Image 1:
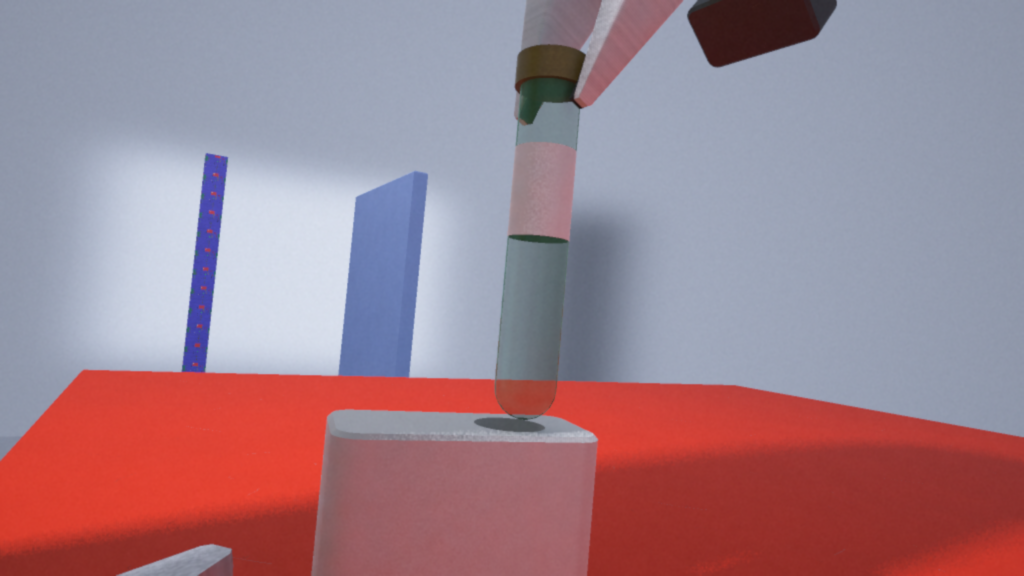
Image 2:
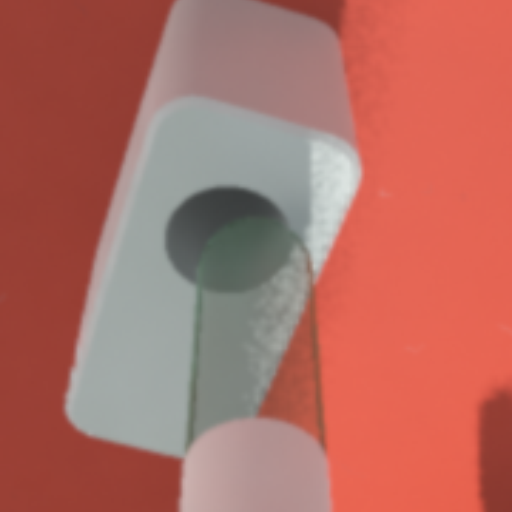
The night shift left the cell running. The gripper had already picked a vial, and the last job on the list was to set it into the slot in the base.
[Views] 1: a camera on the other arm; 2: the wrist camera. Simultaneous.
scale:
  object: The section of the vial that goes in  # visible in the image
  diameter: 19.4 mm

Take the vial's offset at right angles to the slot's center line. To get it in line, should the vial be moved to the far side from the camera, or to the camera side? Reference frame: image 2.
To the far side from the camera, 1.2 mm.
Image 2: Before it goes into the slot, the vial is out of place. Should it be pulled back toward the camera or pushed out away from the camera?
Pushed out
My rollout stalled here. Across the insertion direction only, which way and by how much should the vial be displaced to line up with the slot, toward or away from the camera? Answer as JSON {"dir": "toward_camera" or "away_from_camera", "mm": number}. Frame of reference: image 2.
{"dir": "away_from_camera", "mm": 1.2}
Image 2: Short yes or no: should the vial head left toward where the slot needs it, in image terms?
Yes
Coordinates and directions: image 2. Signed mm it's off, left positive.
-4.9 mm
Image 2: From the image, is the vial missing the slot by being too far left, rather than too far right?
No
